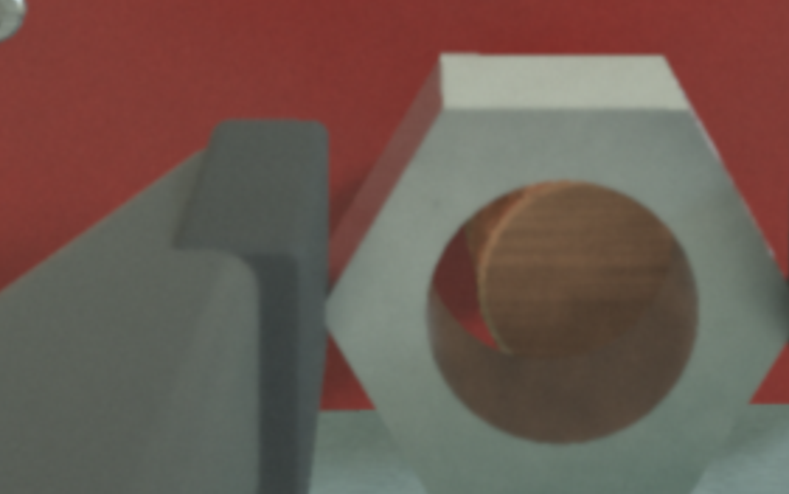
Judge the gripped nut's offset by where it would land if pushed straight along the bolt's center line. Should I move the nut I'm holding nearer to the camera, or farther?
I should move it farther.
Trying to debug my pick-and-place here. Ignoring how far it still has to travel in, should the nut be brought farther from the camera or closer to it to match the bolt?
Farther
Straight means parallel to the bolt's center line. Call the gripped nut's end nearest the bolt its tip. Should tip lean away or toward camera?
toward
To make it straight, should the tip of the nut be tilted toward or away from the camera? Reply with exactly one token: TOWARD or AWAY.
TOWARD
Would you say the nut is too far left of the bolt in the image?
Yes
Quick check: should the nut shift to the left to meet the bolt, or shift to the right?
It should shift to the right.
